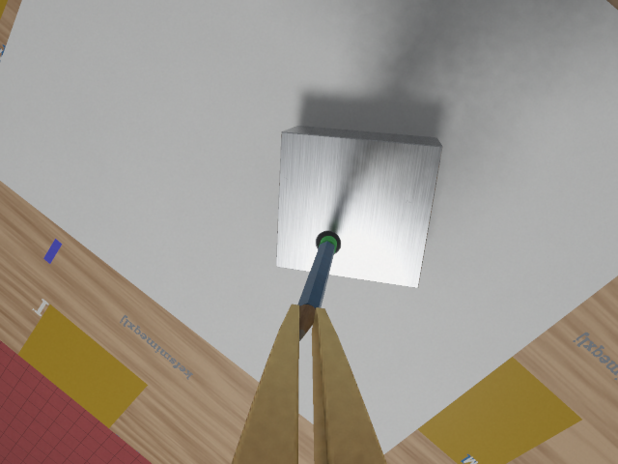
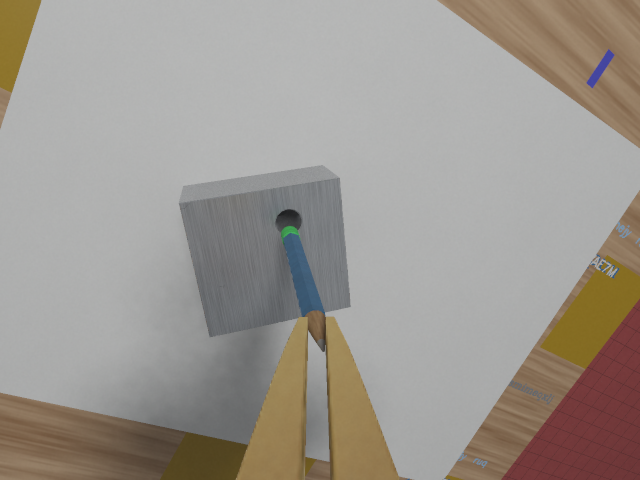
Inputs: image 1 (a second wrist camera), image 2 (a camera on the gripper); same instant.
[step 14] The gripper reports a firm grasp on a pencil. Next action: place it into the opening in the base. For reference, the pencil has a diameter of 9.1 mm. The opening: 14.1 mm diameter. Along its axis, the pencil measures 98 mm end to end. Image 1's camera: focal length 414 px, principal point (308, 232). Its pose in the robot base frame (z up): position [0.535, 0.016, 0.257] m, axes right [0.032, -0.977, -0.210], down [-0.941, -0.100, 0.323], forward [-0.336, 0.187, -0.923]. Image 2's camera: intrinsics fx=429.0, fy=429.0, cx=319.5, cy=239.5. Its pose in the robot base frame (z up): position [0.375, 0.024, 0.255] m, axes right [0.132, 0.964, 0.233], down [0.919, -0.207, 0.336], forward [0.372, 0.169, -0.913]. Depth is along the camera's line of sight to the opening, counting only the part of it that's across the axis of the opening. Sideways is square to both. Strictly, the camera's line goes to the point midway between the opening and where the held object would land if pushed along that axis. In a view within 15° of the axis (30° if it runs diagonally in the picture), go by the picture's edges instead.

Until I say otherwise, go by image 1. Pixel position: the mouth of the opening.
(328, 243)

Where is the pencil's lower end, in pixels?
(328, 243)

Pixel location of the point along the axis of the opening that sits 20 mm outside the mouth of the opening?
(321, 256)

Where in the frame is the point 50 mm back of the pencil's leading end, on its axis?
(317, 279)

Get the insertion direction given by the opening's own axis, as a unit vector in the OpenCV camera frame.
[0.21, -0.32, 0.92]

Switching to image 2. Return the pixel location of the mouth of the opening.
(288, 222)

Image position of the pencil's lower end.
(289, 233)

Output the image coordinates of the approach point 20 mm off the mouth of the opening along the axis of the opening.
(295, 234)

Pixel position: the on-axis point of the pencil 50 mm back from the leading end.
(302, 278)

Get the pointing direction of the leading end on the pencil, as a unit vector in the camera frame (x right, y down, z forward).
[-0.17, -0.38, 0.91]

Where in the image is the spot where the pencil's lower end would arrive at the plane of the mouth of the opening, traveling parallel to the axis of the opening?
(286, 228)

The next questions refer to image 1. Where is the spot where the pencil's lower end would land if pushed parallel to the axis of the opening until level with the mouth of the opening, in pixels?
(331, 238)

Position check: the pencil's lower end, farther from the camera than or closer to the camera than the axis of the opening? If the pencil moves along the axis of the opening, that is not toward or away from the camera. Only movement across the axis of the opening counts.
closer

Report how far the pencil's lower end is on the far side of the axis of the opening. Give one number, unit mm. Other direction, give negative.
-3.5

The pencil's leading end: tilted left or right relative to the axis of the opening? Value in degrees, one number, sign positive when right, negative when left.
-3

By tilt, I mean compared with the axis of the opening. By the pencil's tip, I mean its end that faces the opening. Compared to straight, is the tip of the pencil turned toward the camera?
No

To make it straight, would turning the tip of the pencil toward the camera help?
Yes
